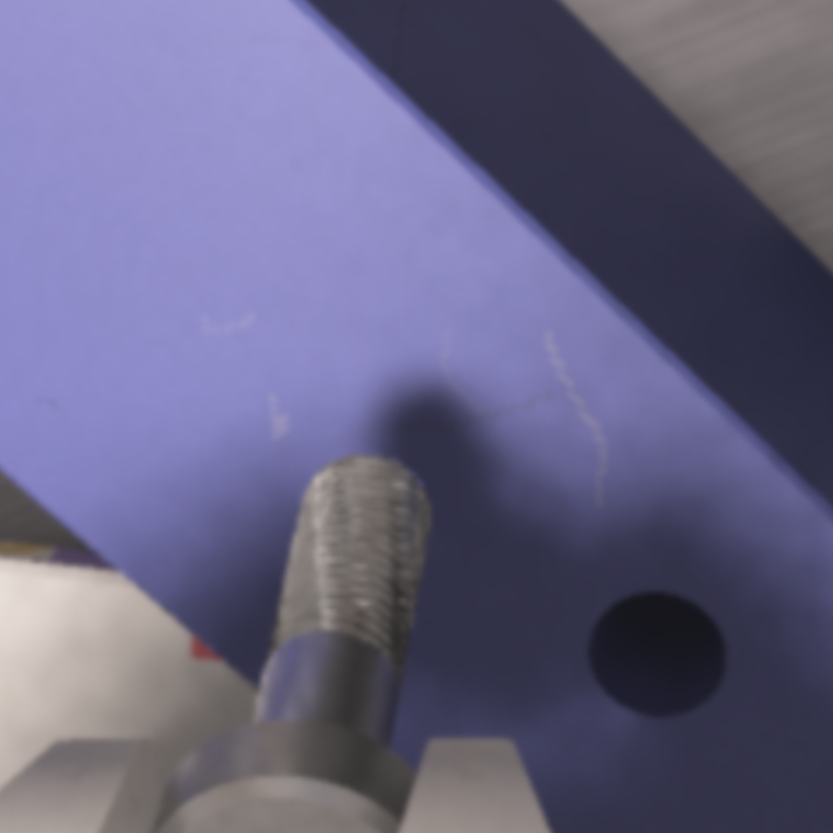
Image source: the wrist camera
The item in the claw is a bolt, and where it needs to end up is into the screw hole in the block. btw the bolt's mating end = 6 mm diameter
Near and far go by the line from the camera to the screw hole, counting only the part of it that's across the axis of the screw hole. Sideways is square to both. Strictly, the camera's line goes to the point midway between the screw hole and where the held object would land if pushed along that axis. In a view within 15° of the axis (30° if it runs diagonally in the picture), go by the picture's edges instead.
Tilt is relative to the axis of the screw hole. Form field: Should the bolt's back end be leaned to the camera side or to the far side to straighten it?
The back end should be leaned 6° to the camera side.
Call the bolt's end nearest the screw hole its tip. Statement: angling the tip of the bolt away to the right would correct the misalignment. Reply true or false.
true
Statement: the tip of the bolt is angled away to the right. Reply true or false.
false
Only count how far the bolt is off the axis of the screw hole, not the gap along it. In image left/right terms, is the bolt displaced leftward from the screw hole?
Yes
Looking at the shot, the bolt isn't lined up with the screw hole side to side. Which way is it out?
Left
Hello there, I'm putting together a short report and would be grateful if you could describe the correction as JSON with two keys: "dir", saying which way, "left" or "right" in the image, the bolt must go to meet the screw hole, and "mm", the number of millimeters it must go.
{"dir": "right", "mm": 16.0}
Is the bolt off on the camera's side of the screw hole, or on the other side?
the camera's side
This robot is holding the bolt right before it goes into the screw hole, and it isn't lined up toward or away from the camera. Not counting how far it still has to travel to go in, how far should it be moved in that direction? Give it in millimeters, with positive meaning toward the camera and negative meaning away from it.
-8.9 mm
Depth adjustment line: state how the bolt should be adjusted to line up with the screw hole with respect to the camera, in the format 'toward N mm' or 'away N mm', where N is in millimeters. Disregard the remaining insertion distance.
away 8.9 mm
